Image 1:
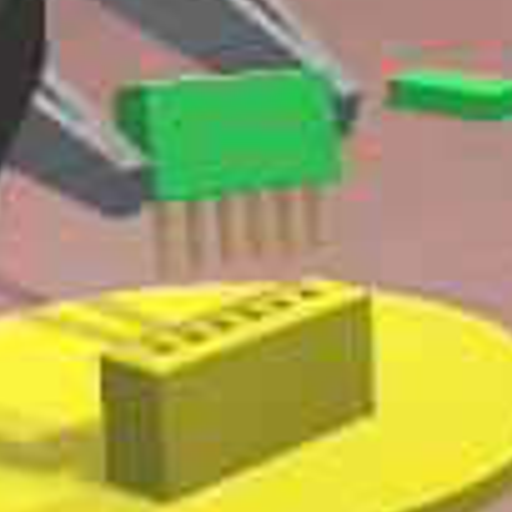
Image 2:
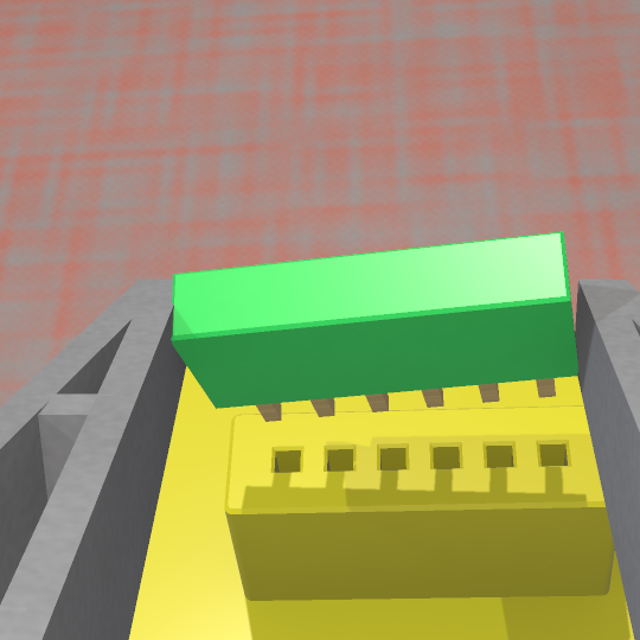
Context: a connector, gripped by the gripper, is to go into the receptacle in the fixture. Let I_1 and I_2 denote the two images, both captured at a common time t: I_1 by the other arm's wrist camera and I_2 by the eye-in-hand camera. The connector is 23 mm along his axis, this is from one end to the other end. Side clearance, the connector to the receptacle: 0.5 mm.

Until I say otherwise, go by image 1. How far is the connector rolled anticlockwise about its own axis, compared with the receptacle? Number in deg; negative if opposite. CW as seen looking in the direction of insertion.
0

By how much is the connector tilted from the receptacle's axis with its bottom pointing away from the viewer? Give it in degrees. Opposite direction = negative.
-15

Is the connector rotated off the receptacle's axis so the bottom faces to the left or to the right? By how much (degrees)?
4° right

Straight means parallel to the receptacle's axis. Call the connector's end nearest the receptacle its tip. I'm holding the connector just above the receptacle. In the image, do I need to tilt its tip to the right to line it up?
No
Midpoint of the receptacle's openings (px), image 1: (239, 319)
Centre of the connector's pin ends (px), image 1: (246, 261)
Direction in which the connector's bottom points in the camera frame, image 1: [0.12, 0.99, -0.06]
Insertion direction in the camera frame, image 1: [0.04, 0.98, 0.18]
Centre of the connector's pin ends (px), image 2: (407, 401)
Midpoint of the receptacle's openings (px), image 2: (419, 456)
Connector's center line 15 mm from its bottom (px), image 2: (380, 330)
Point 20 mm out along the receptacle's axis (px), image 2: (413, 321)
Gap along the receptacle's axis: 7.5 mm
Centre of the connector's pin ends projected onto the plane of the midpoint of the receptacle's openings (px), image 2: (410, 449)
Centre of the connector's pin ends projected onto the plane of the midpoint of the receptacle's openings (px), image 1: (249, 319)

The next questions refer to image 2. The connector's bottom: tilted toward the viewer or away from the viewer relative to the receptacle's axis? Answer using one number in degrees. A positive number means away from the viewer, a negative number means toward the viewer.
13

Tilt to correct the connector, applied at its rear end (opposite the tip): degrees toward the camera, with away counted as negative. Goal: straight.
-13°

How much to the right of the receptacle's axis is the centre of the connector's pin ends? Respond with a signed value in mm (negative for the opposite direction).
-0.8
